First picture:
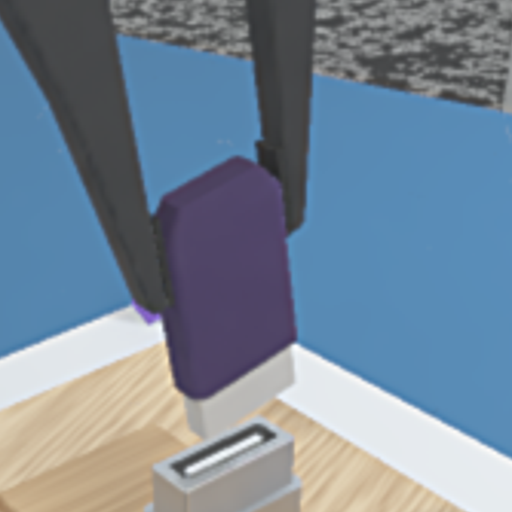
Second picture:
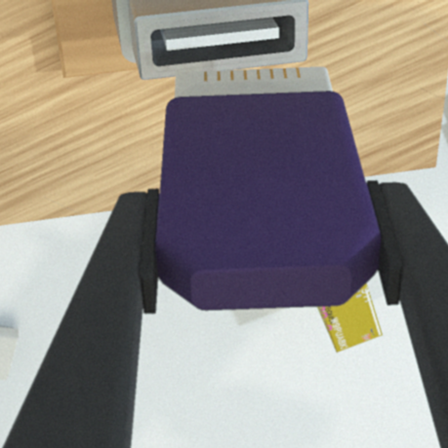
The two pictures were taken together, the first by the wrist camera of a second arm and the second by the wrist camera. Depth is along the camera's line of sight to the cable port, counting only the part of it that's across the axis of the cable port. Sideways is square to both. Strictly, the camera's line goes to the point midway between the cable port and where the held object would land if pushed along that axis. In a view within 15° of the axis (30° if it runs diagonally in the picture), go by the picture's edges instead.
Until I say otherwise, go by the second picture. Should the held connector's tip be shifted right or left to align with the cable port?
left

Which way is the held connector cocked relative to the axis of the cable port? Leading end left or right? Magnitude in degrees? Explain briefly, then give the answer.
Leading end at [251, 86]
50 mm back along its center line: [269, 275]
If it were straight, that would be at [341, 270]
The difference has a component of 66.2 px left
At about 8.44 px/mm, that's 66.2 / 8.44 = 7.8 mm
Its back end leans asin(7.8 / 50) = 9° that way, so its leading end points right
Answer: 9° right

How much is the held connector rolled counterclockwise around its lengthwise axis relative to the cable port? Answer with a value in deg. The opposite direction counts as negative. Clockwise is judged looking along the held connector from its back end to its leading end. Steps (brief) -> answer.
Across its leading end, its midline runs from [176, 89] to [326, 83]
Matched to the cable port, that would run from [176, 89] to [326, 83]
So it's rolled about 0°
Answer: 0

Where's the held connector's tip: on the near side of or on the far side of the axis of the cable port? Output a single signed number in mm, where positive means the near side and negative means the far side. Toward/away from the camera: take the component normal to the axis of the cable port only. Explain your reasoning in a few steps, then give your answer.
The second picture: leading end at [251, 86], cable port at [223, 40]
The first picture: leading end at [243, 405], cable port at [224, 450]
Let g be the gap along the axis, d the offset away from the second picture's camera, and s the offset to the right in the second picture
s ≈ 0.9 mm
In the second picture it looks 8.5 mm out along the axis: 0.43 g + 0.9 d - 0.01 s = 8.5
In the first picture it looks 9.2 mm out along the axis: 0.81 g - 0.26 d + 0.53 s = 9.2
Solving: g = 12.0 mm, d = 3.7 mm
Answer: -3.7
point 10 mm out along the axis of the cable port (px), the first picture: [224, 411]
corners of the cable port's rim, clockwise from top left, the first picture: [166, 466], [258, 422], [280, 436], [188, 481]
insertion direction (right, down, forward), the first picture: [0.07, 0.84, 0.53]
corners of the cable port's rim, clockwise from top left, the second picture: [149, 30], [295, 14], [294, 51], [153, 67]
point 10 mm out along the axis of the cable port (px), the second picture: [235, 65]
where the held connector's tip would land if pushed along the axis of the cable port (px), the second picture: [236, 55]
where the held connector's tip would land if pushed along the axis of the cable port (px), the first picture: [242, 453]
